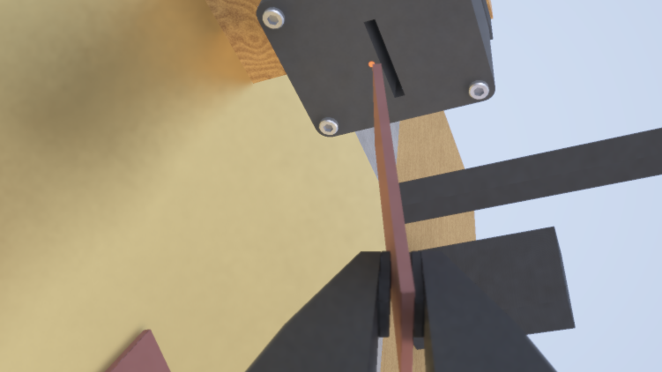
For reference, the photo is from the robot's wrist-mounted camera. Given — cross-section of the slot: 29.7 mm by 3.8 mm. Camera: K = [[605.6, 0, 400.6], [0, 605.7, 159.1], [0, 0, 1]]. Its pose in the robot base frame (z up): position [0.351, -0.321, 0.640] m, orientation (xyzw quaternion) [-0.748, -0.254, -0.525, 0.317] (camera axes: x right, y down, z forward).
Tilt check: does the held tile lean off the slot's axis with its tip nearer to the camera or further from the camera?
further
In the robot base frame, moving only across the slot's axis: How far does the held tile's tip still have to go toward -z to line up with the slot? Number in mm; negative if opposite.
-0.3
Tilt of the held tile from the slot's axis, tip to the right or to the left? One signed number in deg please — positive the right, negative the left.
-8
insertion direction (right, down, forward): [0.06, -0.65, 0.76]
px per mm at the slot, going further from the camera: 2.7
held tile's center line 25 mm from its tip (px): [384, 157]
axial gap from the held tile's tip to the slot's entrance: 25.6 mm
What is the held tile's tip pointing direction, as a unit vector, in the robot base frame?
[0.03, 0.99, -0.16]
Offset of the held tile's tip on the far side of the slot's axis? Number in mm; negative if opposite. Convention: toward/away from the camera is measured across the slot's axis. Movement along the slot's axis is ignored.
+0.2
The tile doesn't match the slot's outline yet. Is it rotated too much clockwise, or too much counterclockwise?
It's rotated too much clockwise.
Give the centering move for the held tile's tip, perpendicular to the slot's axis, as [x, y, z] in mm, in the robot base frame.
[0.0, 0.0, 0.3]
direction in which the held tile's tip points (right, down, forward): [-0.10, -0.60, 0.79]
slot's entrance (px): [385, 60]
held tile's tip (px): [377, 106]
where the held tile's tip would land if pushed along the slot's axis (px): [384, 60]
